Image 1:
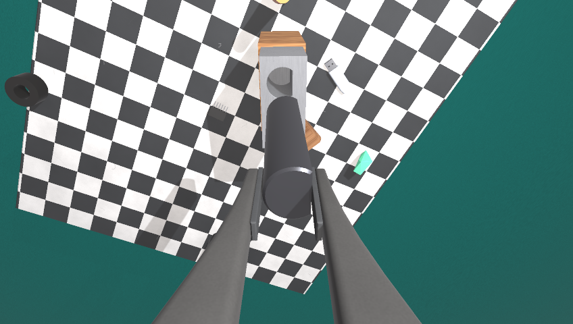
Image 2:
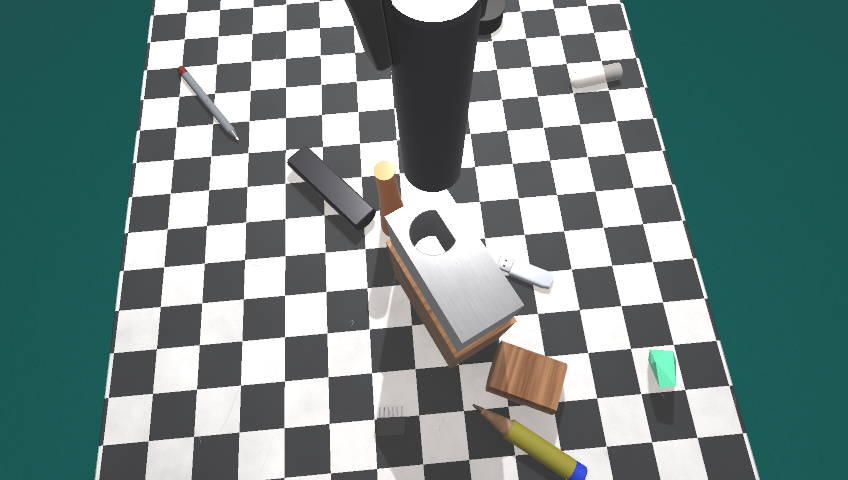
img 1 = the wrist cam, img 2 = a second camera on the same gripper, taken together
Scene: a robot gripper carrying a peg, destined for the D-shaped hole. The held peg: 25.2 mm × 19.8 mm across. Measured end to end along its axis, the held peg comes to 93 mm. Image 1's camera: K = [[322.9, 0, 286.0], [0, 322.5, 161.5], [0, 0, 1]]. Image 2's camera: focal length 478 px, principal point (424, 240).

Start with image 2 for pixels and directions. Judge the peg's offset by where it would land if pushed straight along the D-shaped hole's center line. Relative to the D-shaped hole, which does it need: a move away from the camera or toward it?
toward
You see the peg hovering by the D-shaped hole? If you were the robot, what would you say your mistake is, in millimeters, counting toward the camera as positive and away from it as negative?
-1.0 mm
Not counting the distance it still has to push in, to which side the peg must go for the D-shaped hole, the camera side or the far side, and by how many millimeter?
To the camera side, 1.0 mm.
